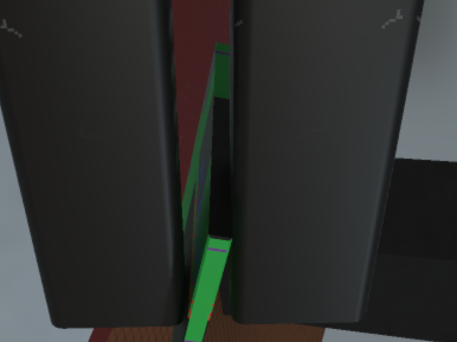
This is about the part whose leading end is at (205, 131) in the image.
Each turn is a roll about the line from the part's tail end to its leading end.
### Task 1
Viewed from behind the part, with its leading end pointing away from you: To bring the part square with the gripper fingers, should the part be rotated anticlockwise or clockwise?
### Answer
anticlockwise

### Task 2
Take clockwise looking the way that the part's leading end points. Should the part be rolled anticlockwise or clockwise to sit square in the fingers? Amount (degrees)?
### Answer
11° anticlockwise

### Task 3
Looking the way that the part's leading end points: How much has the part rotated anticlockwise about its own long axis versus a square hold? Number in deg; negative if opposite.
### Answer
-11

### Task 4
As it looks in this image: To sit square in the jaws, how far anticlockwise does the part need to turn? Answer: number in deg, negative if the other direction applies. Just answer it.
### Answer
11
